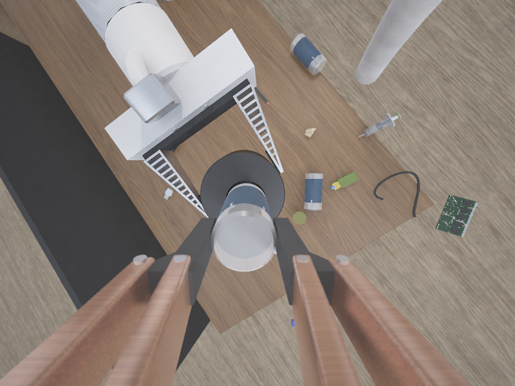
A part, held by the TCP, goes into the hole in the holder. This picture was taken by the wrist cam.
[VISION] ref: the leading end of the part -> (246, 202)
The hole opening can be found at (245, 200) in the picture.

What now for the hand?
It's lined up and straight, so push it straight in.
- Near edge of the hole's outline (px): (247, 180)
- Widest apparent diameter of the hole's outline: 40 px
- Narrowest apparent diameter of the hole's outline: 38 px
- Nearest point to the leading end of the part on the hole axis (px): (245, 202)
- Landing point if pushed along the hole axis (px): (246, 200)
